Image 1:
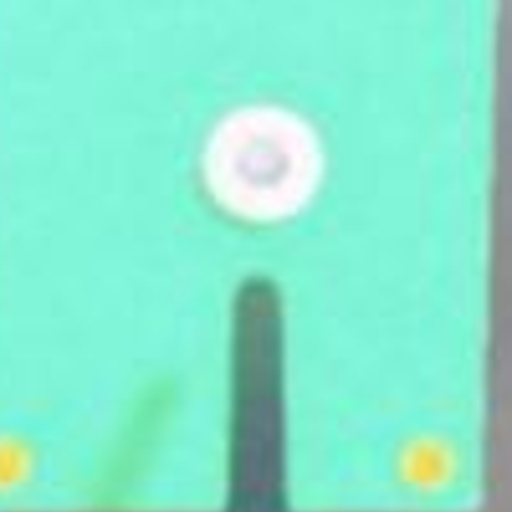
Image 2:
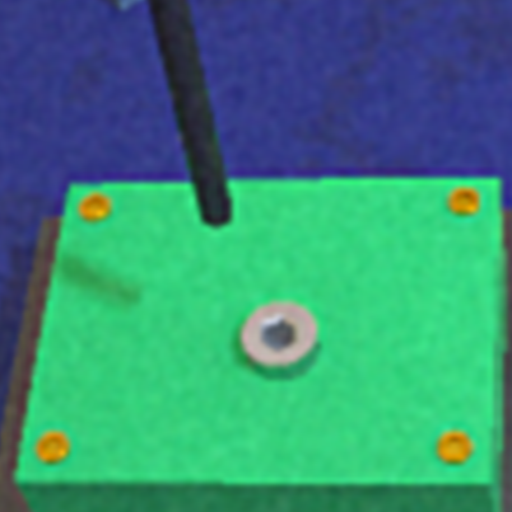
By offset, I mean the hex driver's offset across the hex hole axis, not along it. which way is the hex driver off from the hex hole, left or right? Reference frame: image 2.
left
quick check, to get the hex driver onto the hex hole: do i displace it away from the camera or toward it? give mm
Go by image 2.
toward the camera, 2.0 mm
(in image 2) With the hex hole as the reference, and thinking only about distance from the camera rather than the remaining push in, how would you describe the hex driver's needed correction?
Closer to the camera
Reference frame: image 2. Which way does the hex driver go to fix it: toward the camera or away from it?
Toward the camera, 2.0 mm.
